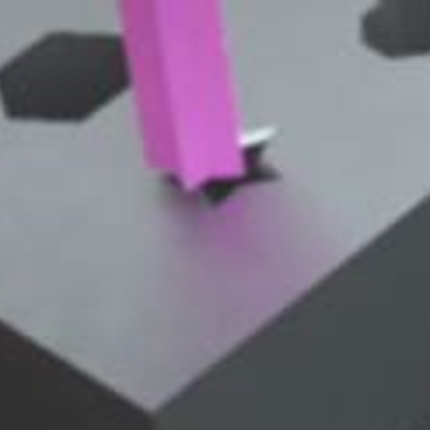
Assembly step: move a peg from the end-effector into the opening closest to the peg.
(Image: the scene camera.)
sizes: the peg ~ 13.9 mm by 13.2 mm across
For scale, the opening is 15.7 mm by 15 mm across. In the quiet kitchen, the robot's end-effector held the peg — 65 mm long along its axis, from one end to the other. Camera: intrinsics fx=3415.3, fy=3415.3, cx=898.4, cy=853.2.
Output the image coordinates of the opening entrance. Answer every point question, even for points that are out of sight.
(223, 165)
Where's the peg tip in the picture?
(199, 161)
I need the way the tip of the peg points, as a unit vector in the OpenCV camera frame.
[-0.01, 0.69, 0.73]
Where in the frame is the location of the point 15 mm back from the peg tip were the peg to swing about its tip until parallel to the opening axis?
(172, 76)
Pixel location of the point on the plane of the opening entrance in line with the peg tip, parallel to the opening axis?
(202, 171)
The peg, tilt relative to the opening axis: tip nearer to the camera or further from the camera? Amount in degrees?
3° nearer
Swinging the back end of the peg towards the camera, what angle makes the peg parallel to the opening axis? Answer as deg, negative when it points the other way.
3
